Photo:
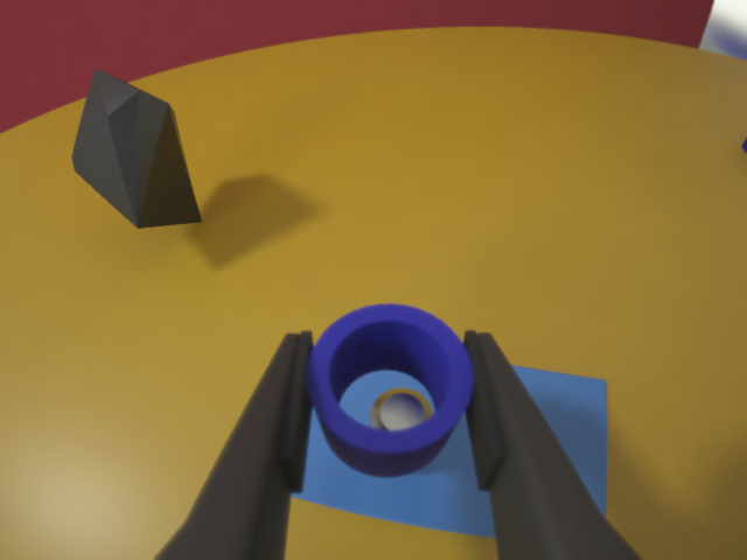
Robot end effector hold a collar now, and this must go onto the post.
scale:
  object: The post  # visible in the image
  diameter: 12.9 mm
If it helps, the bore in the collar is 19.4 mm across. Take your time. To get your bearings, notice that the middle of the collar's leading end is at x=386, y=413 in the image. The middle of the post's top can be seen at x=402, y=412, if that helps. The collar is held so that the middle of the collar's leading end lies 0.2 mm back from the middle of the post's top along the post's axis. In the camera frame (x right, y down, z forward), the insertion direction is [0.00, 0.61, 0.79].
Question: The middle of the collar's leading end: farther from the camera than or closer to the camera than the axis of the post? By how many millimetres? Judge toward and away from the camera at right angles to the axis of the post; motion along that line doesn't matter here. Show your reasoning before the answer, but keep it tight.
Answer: Leading end at x=386, y=413, post at x=402, y=412
Gap along the axis ≈ 0.2 mm
Pushed straight on, it lands at x=386, y=414
Its miss has a component of 3.0 px closer to the camera
Scale that way ≈ 4.65 px/mm
Offset = 3.0 / 4.65 = 0.6 mm
Final answer: closer, 0.6 mm
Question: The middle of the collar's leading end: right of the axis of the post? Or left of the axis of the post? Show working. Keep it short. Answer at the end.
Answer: Leading end at x=386, y=413, post at x=402, y=412
Gap along the axis ≈ 0.2 mm
Pushed straight on, it lands at x=386, y=414
Its miss has a component of 15.3 px left
Scale that way ≈ 5.02 px/mm
Offset = 15.3 / 5.02 = 3.0 mm
Final answer: left
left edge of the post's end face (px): x=380, y=410
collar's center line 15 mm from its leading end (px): x=389, y=383
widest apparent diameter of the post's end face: 44 px
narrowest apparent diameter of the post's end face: 41 px
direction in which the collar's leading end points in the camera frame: [0.00, 0.61, 0.79]
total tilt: 0°
